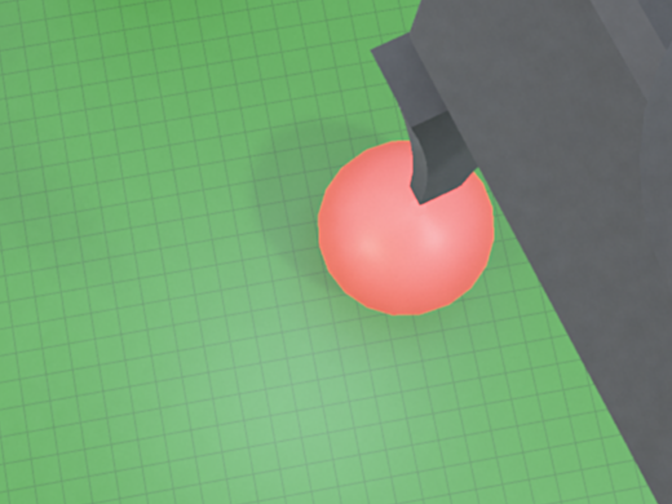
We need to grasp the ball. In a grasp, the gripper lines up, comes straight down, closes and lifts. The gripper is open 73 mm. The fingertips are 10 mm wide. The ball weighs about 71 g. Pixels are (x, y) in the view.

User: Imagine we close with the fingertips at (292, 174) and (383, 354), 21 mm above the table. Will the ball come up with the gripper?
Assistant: No.
